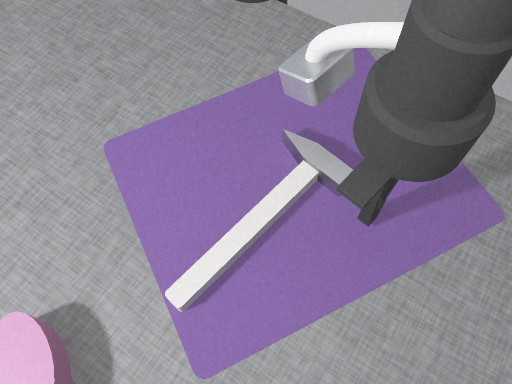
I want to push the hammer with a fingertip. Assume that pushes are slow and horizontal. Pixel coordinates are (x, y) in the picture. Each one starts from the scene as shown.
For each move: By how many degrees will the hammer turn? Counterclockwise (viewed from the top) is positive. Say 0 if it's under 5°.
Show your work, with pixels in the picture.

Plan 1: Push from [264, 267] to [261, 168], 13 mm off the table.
Center of mass: [311, 171]
Looking along the push, its line passes 47 mm left of the center of mass.
Pushing on the left turns it clockwise.
Answer: -50

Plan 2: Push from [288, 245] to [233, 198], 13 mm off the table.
Center of mass: [311, 171]
Looking along the push, its line passes 71 mm left of the center of mass.
Pushing on the left turns it clockwise.
Answer: -31

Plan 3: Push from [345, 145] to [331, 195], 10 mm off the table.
Center of mass: [311, 171]
Looking along the push, its line passes 24 mm left of the center of mass.
Pushing on the left turns it clockwise.
Answer: -36
